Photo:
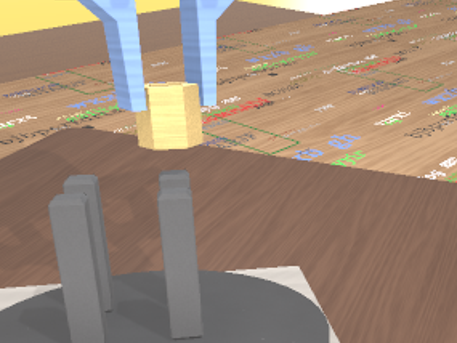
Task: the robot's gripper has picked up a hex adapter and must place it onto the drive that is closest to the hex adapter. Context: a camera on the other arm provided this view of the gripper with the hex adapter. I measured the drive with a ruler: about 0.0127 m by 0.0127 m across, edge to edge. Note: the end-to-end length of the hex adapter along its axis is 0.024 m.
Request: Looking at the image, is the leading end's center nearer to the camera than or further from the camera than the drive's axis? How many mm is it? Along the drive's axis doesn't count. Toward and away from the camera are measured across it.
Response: Unclear from this view: probably between 8.0 mm nearer and 6.0 mm further. I'd look again from closer, or from another side.
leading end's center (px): [171, 144]
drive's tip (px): [173, 172]
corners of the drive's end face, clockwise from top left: [161, 170], [186, 169], [186, 174], [160, 175]
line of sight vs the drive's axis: 78.8°
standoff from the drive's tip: 11.3 mm
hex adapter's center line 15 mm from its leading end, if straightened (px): [167, 107]
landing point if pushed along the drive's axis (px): [173, 172]
